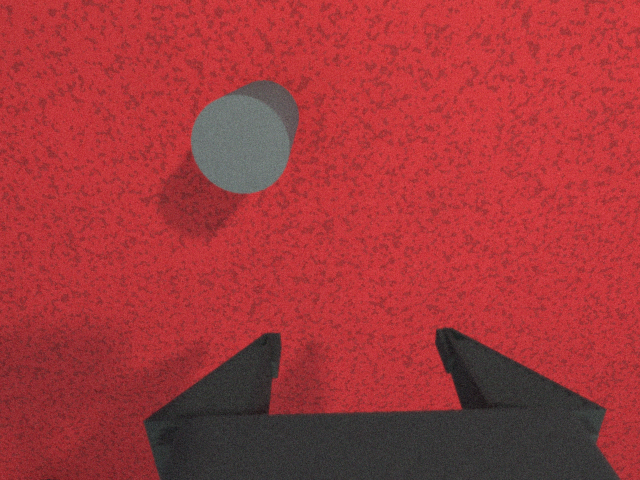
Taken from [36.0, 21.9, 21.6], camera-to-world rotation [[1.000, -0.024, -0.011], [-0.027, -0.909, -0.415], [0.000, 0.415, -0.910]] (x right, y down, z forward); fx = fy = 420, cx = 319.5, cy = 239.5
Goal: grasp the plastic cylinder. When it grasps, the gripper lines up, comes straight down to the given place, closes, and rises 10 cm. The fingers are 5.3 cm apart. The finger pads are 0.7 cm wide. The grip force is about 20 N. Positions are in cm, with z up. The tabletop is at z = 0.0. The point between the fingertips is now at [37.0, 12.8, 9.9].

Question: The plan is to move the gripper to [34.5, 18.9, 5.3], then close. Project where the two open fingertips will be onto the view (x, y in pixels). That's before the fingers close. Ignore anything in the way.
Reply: [215, 136] and [353, 131]

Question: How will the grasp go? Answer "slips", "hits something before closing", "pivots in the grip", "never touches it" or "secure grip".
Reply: hits something before closing
